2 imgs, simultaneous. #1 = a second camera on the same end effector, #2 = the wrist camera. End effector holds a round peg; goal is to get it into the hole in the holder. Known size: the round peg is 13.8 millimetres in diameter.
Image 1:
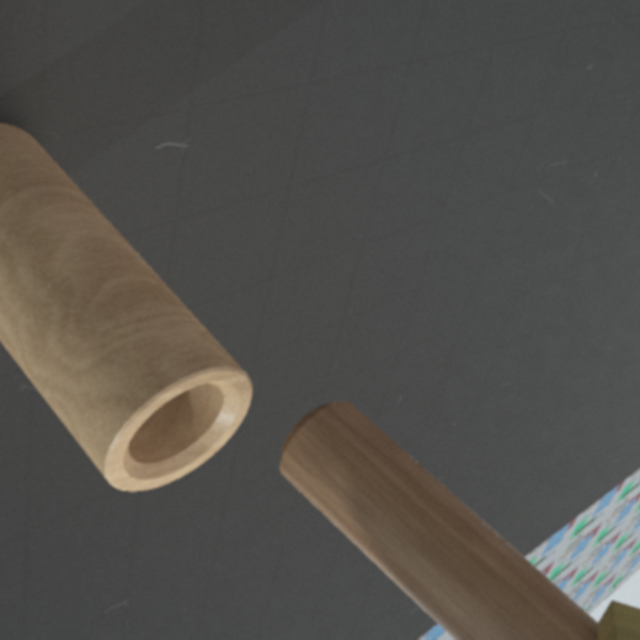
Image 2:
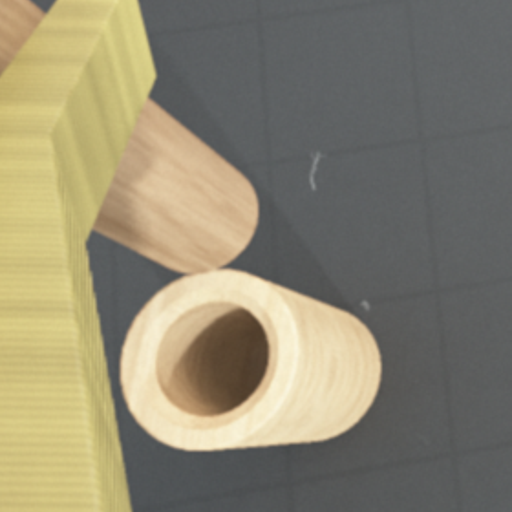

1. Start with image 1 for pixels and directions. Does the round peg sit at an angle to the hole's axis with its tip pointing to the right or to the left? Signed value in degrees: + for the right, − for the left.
-4

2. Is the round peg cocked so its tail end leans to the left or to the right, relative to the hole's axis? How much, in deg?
right, 4°

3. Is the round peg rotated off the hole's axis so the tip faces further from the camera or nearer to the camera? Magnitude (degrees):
nearer, 1°

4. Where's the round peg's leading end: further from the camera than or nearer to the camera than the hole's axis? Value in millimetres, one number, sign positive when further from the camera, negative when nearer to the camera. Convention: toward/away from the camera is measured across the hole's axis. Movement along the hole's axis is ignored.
+10.2

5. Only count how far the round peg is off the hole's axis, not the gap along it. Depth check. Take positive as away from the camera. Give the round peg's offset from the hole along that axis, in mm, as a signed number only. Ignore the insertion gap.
+10.2
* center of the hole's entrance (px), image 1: [183, 431]
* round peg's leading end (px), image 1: [309, 431]
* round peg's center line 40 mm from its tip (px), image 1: [508, 614]
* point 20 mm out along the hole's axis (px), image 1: [268, 532]
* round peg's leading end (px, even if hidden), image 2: [206, 220]
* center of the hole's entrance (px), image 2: [209, 357]
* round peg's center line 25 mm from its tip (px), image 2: [130, 170]
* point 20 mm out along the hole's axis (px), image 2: [156, 349]
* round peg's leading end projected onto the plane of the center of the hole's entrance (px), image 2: [223, 228]
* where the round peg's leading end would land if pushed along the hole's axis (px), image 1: [278, 397]
